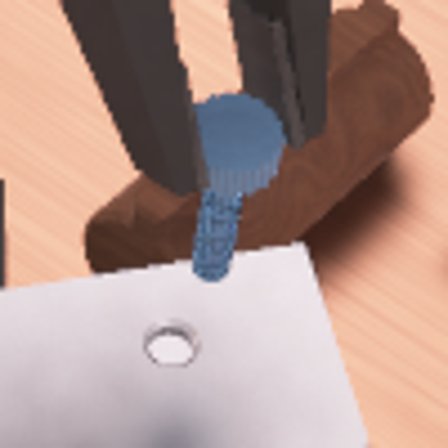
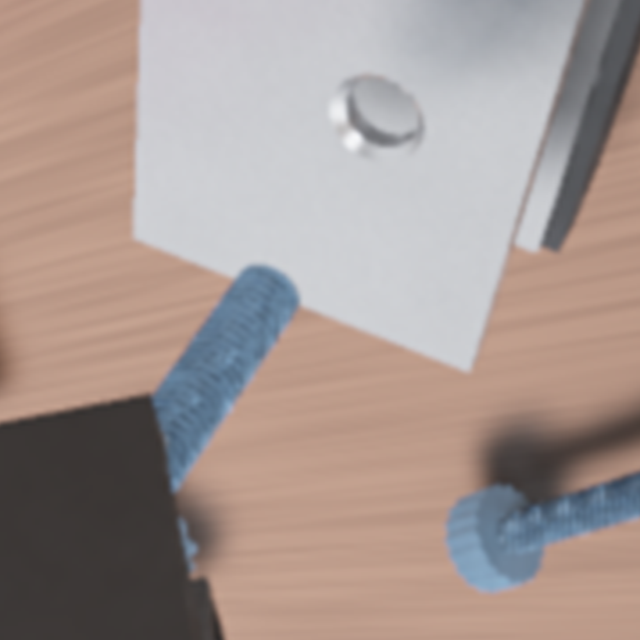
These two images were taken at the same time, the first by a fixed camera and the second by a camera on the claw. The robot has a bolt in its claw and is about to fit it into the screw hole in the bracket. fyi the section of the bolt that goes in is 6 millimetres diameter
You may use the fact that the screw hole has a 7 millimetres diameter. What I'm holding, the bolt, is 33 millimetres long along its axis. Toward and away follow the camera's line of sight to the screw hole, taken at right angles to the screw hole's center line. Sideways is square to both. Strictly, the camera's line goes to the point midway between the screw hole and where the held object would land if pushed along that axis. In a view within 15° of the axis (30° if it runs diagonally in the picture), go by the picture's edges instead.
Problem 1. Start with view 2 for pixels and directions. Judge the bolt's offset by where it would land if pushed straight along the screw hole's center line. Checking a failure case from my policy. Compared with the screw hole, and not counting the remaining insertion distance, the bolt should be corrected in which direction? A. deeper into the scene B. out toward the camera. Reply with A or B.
B
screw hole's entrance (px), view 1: (171, 342)
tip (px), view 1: (210, 267)
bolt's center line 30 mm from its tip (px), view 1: (231, 144)
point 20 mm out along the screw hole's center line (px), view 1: (184, 266)
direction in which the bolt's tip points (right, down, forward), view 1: [-0.13, 0.66, 0.74]
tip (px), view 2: (269, 290)
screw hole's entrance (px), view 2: (376, 119)
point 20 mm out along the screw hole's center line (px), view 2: (277, 261)
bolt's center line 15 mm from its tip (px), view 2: (186, 411)
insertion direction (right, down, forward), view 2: [0.49, -0.72, 0.50]
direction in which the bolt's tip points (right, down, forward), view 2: [0.49, -0.72, 0.50]
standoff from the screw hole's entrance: 19.5 mm
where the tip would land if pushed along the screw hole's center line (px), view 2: (364, 153)
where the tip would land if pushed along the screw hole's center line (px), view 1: (197, 341)
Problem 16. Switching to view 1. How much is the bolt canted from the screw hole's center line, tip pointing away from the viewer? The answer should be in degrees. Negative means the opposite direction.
0
